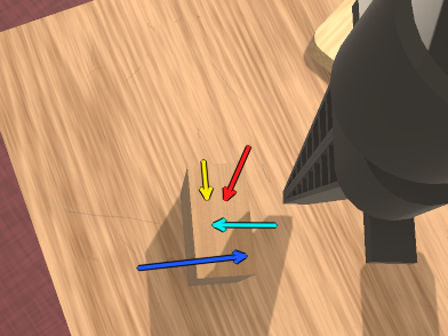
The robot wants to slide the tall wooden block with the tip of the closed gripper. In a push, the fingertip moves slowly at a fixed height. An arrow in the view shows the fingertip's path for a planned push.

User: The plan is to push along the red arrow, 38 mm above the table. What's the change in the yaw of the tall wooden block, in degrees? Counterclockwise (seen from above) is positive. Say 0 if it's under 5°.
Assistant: 0
